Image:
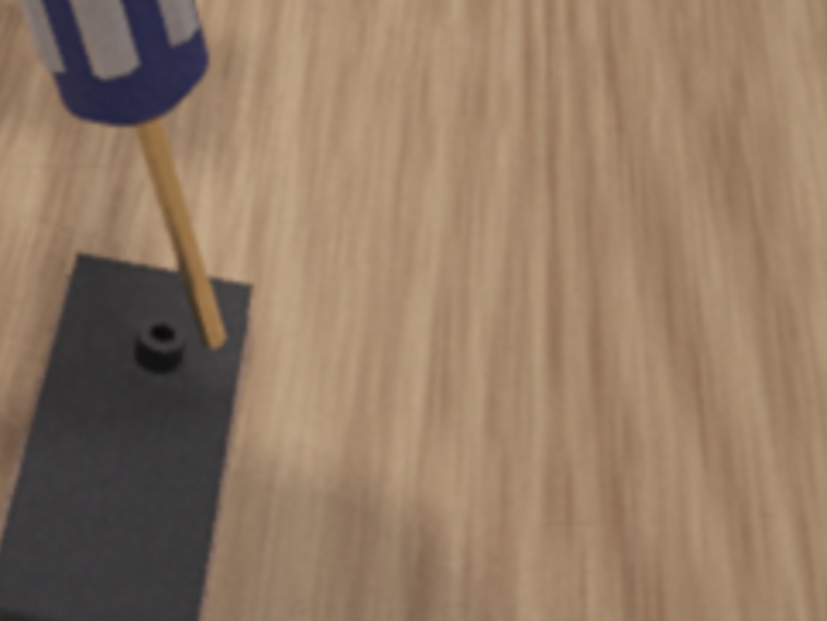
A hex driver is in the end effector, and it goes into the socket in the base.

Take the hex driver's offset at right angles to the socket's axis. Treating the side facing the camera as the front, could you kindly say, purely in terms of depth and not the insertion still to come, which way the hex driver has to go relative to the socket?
Toward the back
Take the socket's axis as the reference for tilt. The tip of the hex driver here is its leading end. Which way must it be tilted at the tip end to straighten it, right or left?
left
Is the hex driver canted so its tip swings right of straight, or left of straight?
Right
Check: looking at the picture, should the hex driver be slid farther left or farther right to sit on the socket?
Farther left
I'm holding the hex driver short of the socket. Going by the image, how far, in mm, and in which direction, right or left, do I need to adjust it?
7.0 mm, left
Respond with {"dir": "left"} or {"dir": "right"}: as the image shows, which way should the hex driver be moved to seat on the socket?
{"dir": "left"}
